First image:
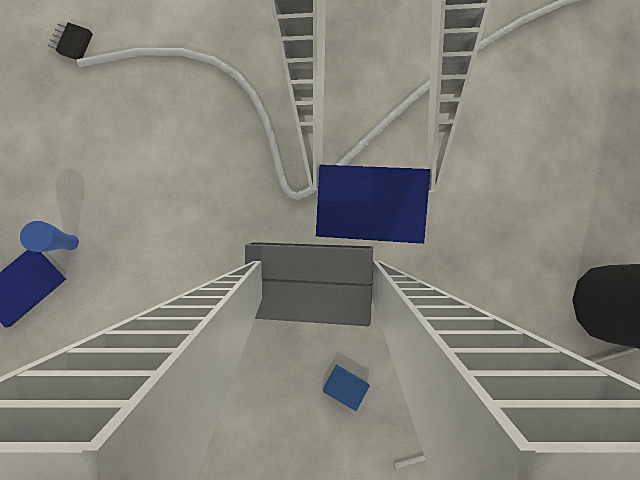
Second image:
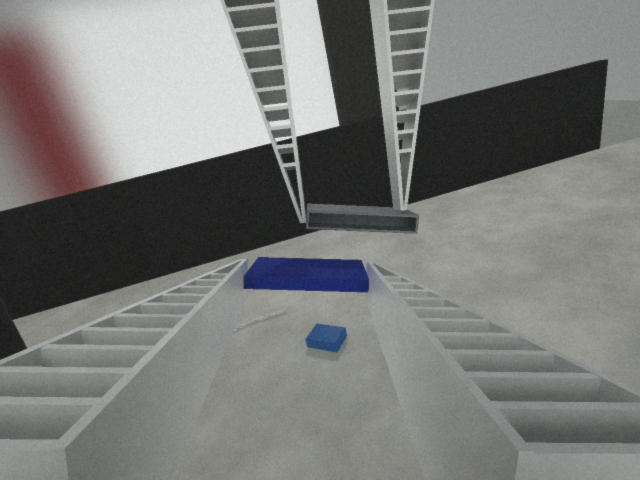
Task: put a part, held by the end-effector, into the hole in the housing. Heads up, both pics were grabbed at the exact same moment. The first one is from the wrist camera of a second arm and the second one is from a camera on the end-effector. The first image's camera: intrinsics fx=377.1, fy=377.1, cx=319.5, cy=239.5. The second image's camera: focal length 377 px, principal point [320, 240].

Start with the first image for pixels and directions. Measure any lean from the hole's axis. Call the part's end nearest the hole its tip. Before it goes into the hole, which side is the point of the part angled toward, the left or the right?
It's angled toward the left.
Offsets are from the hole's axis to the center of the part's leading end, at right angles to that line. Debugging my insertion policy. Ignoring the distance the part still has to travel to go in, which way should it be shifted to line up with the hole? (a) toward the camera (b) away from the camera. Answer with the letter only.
a
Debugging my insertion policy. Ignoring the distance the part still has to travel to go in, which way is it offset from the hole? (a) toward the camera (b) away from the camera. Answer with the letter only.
b
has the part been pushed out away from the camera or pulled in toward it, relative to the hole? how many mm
pushed out away from the camera, 19.3 mm
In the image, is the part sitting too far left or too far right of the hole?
Right
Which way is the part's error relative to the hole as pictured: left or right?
Right
